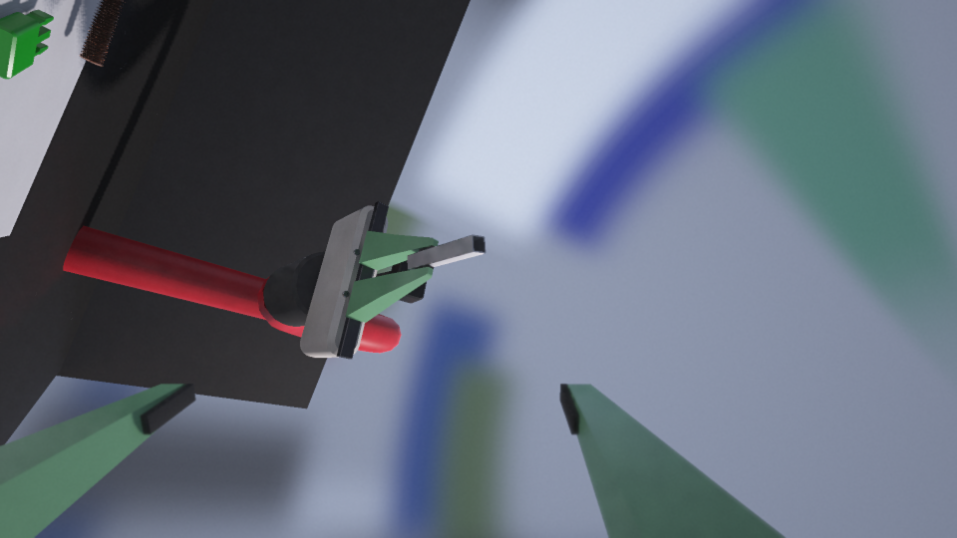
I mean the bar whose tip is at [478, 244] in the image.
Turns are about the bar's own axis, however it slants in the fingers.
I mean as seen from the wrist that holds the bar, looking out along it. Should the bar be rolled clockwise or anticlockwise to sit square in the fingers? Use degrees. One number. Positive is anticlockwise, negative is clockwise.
+16
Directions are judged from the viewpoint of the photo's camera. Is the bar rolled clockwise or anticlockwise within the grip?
anticlockwise
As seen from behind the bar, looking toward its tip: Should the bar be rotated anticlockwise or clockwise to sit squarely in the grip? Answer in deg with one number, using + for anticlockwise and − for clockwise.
+16
